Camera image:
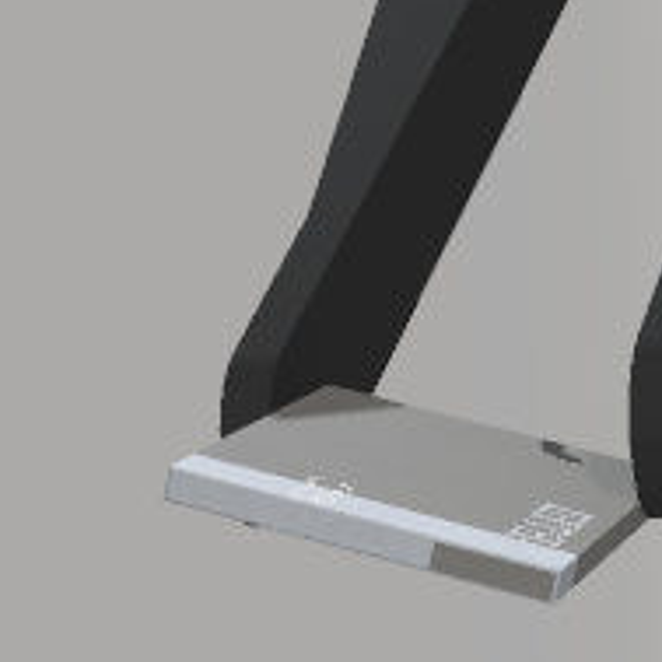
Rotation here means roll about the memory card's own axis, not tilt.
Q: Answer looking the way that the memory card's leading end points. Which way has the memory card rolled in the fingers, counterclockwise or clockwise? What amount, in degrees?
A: 15.9° counterclockwise

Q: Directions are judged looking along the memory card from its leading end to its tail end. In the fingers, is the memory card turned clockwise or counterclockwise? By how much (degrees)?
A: 15.9° clockwise

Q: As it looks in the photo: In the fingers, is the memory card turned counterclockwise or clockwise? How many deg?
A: 15.9° clockwise

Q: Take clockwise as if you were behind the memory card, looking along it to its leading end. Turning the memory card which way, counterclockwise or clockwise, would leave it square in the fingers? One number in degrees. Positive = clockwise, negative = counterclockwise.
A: 15.9
